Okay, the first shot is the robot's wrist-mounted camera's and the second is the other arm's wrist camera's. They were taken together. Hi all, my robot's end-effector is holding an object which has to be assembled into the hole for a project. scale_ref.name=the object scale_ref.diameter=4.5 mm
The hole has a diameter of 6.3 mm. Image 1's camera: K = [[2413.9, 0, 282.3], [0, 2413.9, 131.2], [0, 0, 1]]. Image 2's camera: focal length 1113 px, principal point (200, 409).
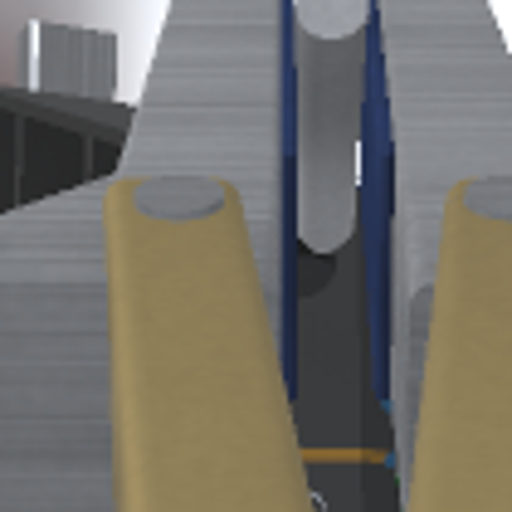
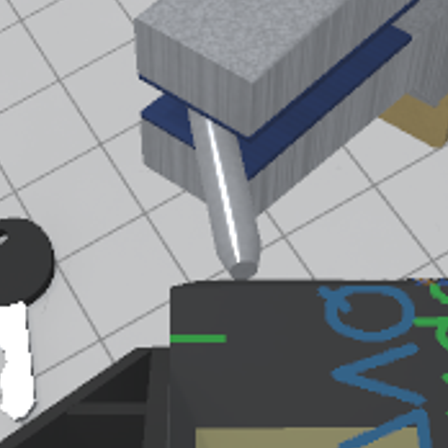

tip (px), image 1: (323, 236)
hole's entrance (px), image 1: (297, 259)
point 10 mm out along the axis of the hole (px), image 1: (288, 222)
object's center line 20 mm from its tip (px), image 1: (327, 114)
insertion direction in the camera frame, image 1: [0.07, 0.32, 0.94]
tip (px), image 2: (243, 270)
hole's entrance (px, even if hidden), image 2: (246, 310)
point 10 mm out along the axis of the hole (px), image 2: (243, 224)
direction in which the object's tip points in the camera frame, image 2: [0.14, 0.82, -0.55]
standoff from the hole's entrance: 6.3 mm
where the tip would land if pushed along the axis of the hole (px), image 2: (245, 324)
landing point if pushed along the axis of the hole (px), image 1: (327, 259)

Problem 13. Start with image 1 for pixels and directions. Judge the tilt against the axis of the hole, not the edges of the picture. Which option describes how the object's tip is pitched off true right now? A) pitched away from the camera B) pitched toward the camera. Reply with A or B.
B

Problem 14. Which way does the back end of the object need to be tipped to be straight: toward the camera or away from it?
The back end needs to be tipped toward the camera.

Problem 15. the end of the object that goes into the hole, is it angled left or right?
left

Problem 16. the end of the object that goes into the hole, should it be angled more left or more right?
right
